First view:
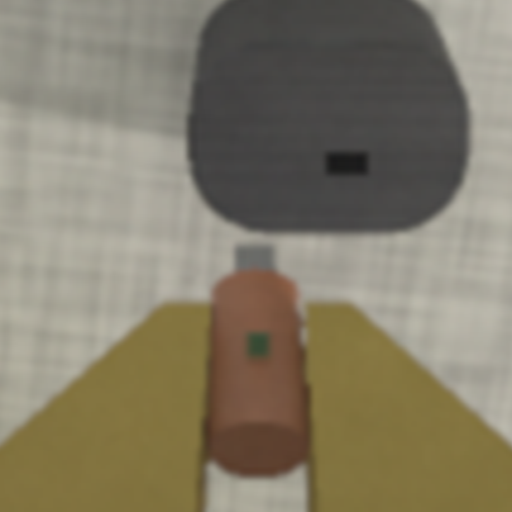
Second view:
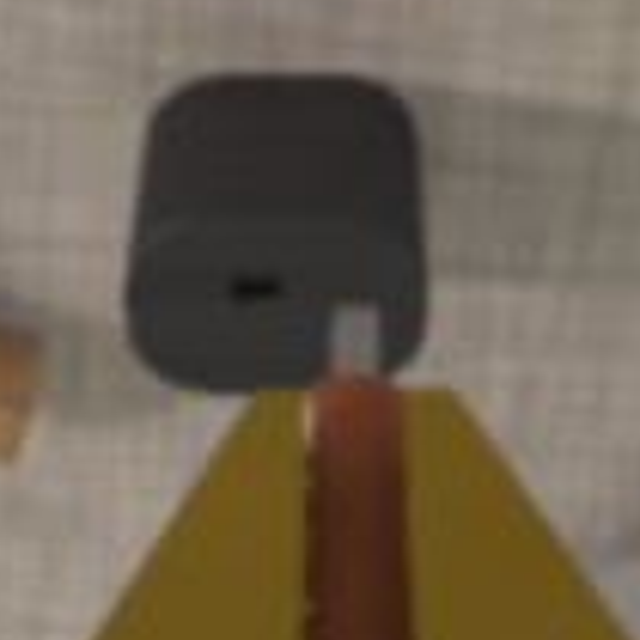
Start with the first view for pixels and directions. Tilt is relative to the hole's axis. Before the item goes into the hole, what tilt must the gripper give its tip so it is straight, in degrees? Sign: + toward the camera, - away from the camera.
+1.8°

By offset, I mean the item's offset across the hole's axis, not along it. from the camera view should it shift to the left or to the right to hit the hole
to the right

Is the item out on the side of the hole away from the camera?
Yes

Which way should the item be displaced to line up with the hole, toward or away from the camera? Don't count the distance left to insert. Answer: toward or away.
toward

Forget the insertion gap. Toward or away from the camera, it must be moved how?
Toward the camera
